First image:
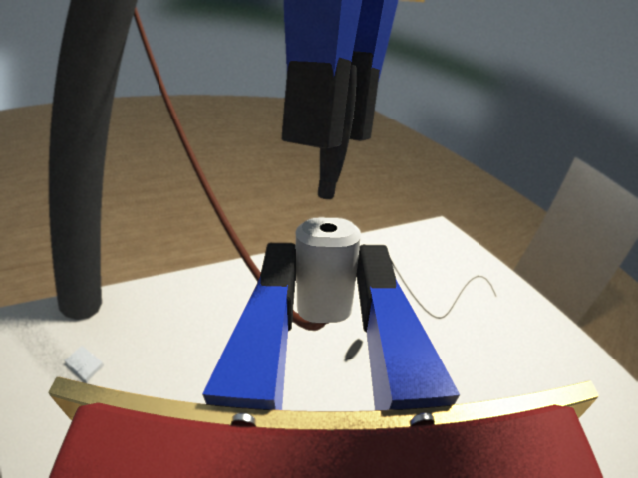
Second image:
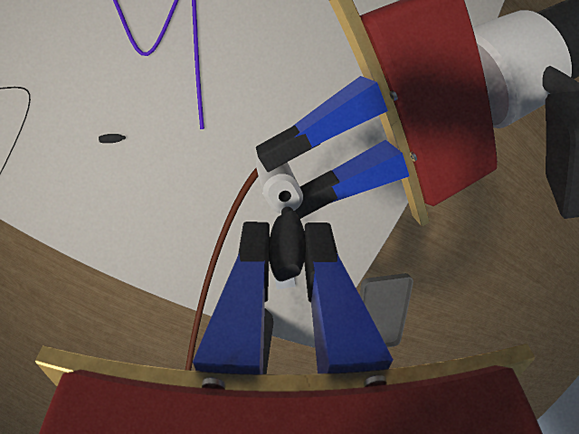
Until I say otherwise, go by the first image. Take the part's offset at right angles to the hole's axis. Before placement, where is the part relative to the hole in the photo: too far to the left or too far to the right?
It's too far to the left.

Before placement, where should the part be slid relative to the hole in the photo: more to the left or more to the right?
It should be slid more to the right.

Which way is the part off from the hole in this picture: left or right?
left

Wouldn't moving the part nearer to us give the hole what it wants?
Yes

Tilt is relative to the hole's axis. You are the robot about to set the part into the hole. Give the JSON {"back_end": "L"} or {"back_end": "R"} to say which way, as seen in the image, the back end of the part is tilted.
{"back_end": "R"}

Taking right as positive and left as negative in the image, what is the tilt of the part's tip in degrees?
-6.2°

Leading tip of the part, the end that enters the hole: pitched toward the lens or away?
Toward the lens
